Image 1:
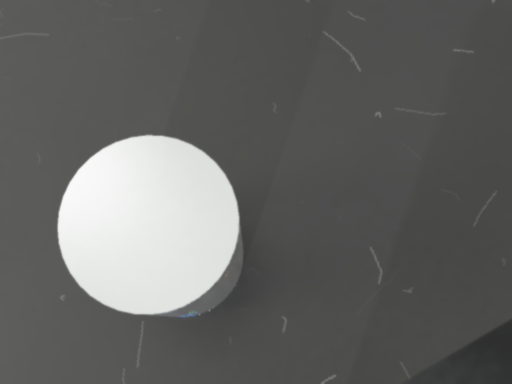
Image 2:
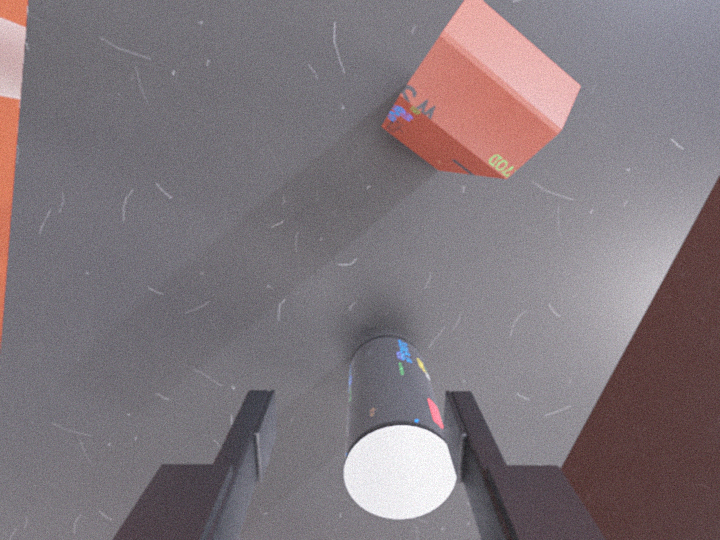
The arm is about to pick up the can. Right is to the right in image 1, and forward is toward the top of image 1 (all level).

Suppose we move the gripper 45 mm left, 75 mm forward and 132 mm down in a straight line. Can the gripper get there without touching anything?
No
